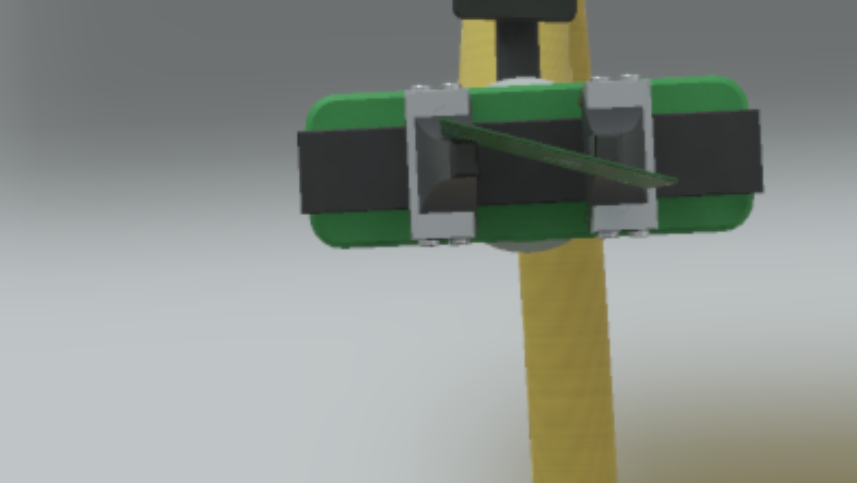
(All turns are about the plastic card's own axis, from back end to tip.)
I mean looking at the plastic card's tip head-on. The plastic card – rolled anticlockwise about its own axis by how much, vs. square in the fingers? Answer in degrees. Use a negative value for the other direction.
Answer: -17
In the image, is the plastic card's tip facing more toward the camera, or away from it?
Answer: Toward
